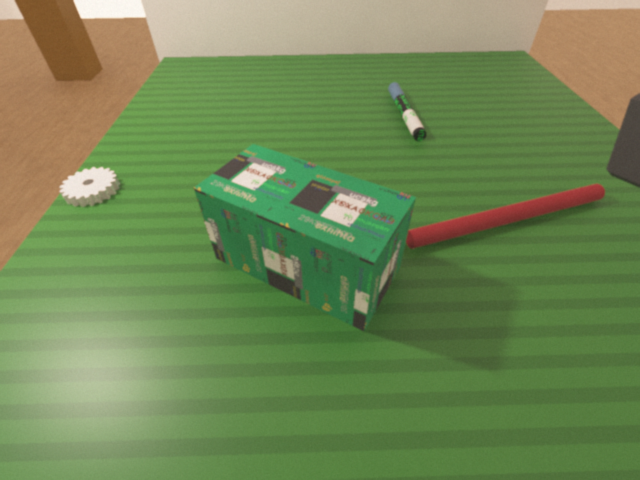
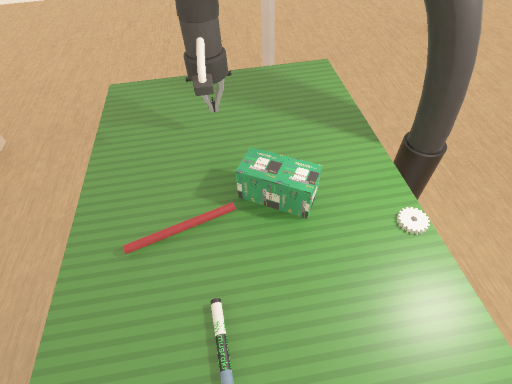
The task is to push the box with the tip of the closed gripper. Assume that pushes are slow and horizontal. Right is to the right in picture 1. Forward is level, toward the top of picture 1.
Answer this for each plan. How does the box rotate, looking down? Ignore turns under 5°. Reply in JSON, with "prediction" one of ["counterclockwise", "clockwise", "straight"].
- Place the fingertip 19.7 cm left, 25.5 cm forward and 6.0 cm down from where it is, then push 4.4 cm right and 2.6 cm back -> {"prediction": "straight"}
